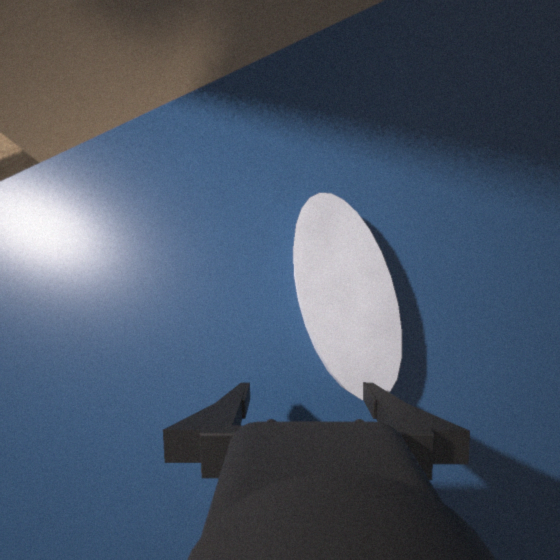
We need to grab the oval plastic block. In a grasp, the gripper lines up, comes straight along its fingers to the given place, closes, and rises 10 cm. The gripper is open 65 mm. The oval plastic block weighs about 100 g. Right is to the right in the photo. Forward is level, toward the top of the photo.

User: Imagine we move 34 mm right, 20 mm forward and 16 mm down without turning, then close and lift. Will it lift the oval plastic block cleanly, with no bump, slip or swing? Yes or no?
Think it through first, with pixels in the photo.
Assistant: Open fingertips: (305, 354) and (406, 353)
Their height above the table: 6 mm
Way in: clear.
The fingers overlap it by 13 mm from their tips.
Width at the pads: 51 mm
Once gripped, the pads press on it about 15° from head-on.
Weight: about 100 g
Center of mass: (342, 289)
The pads can hold that.
Answer: Yes
